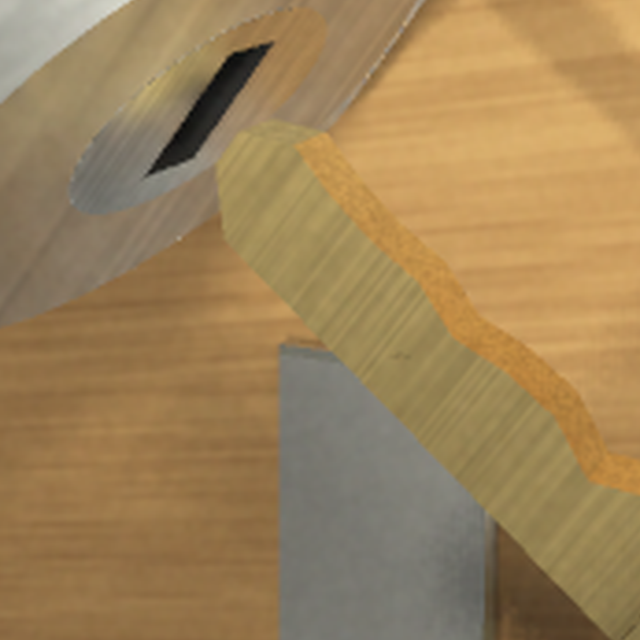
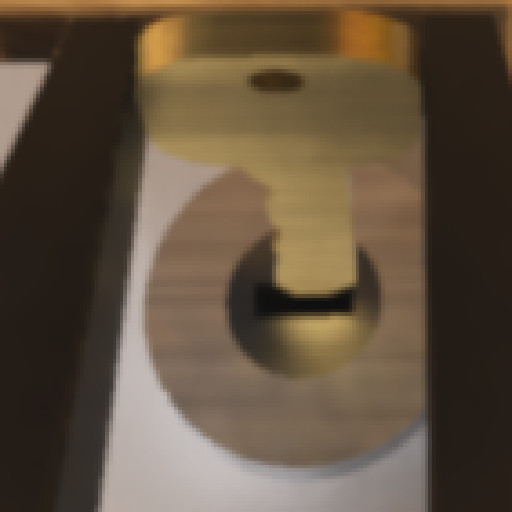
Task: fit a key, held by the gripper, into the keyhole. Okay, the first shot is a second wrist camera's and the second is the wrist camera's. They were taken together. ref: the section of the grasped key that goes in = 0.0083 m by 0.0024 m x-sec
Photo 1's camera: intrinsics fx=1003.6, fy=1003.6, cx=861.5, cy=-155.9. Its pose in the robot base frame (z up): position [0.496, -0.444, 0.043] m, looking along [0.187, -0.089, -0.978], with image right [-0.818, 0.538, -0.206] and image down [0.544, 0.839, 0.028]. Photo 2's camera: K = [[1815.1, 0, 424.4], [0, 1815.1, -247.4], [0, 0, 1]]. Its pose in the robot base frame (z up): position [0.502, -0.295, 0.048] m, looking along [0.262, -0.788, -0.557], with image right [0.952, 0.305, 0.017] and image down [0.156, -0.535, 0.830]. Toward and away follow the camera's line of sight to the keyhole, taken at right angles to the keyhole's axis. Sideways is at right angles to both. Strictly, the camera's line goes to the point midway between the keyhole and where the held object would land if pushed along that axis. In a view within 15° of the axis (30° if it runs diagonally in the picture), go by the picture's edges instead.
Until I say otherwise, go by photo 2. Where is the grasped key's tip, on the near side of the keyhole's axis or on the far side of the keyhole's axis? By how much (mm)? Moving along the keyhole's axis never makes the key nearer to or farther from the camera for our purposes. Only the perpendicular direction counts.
0.8 mm to the far side
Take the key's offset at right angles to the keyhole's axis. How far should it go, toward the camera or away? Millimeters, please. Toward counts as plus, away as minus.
+0.8 mm
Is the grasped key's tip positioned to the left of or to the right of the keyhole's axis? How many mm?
1.0 mm right
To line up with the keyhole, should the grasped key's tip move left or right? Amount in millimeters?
1.0 mm left
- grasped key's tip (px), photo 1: (244, 141)
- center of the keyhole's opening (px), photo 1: (210, 107)
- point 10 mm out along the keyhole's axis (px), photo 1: (335, 231)
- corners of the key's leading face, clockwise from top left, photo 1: (239, 131), (273, 118), (250, 150), (215, 164)
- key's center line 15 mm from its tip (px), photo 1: (432, 330)
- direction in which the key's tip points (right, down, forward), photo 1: [-0.76, -0.64, 0.14]
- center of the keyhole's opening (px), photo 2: (303, 299)
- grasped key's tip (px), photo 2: (311, 281)
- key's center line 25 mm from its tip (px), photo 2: (296, 181)
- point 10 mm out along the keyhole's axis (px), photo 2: (296, 264)
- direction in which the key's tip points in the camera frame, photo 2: [0.00, 0.56, 0.83]
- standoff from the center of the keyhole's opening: 2.3 mm
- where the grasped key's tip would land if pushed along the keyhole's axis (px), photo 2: (313, 289)
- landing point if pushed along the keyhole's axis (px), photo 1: (217, 113)
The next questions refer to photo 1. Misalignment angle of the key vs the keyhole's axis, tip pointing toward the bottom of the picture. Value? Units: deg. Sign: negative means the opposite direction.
0
